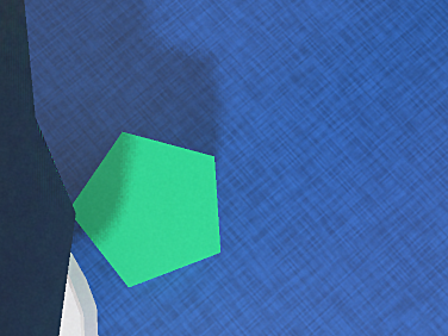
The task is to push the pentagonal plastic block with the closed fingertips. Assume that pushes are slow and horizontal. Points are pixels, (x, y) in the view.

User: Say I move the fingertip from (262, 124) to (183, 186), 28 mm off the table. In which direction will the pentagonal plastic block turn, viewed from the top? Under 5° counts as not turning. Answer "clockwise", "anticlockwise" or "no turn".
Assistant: no turn
